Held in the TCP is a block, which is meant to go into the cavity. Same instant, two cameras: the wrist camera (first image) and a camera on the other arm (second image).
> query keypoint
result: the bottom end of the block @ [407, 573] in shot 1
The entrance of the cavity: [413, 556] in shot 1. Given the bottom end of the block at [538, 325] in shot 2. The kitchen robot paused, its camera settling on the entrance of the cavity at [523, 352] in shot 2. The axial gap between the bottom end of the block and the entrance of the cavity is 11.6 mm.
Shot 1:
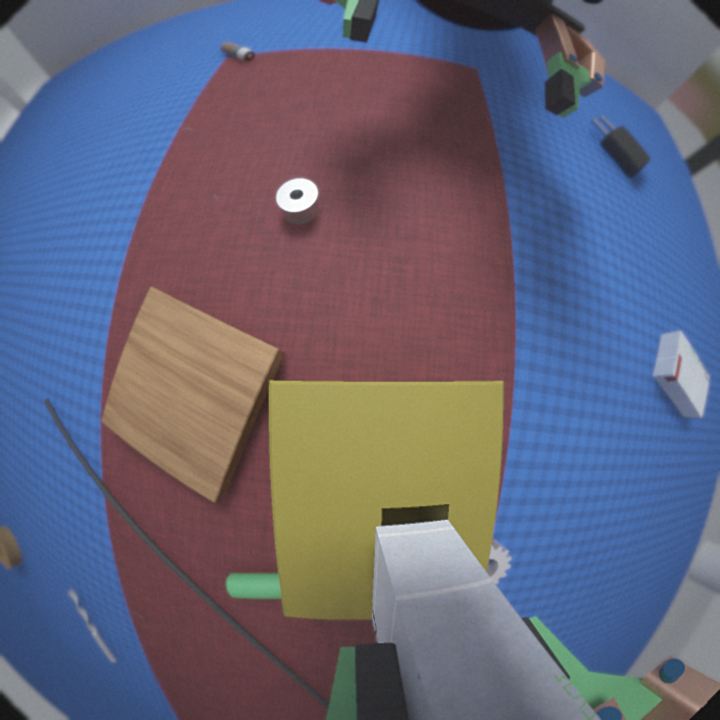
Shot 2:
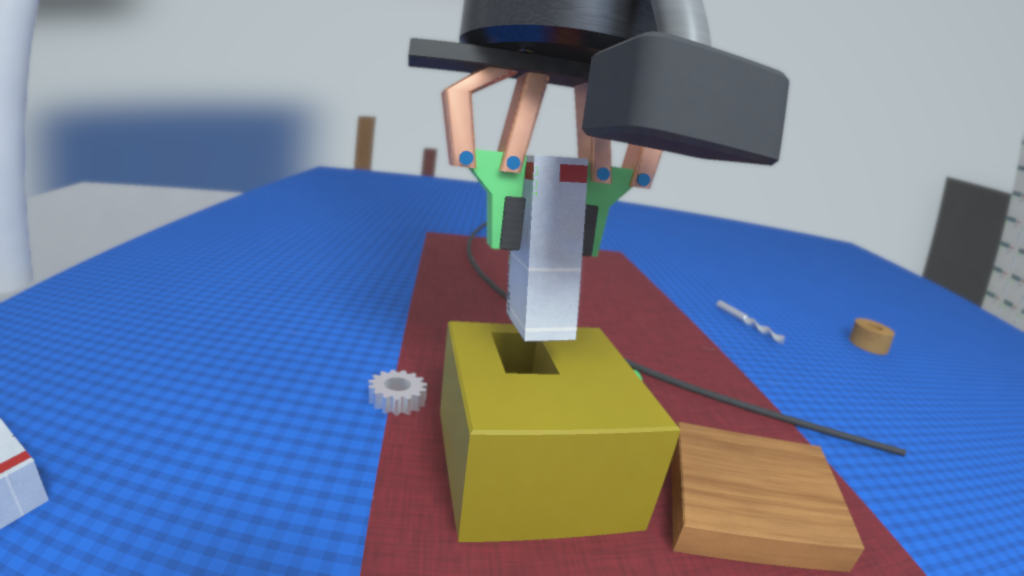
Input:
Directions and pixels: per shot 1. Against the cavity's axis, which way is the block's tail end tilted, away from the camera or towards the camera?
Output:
Away

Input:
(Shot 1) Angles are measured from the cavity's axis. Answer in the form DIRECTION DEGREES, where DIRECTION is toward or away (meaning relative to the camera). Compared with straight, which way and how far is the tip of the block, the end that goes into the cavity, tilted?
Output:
toward 7

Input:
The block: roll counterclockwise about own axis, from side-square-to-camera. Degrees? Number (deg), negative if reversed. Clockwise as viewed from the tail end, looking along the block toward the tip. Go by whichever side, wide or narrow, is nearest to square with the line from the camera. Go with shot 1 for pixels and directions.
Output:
-19

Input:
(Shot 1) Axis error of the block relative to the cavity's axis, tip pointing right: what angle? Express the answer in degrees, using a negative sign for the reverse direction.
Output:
-2

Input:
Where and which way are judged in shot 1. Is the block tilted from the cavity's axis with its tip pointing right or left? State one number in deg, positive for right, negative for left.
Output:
-2

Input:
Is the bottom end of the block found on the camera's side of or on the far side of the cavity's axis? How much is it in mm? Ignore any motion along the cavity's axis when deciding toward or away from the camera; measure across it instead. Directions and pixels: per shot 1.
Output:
3.2 mm to the camera's side

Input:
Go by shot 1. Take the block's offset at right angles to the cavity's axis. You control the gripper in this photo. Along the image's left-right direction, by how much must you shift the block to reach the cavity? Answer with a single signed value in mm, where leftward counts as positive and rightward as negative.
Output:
-2.8 mm
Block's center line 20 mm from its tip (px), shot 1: [428, 629]
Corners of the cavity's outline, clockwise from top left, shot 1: [381, 508], [449, 503], [439, 595], [378, 600]
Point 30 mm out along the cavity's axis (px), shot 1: [438, 623]
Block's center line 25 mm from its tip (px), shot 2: [543, 257]
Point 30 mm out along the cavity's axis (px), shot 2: [534, 274]
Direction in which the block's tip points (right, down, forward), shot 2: [-0.05, 0.97, 0.23]
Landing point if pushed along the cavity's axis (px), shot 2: [534, 354]
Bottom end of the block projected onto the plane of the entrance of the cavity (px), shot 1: [400, 551]

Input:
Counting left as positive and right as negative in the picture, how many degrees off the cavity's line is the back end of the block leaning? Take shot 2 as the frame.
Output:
5°

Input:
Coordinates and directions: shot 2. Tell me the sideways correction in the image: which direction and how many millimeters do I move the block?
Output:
Left, 4.1 mm

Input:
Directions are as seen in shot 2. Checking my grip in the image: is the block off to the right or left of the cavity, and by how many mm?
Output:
Right, 4.1 mm
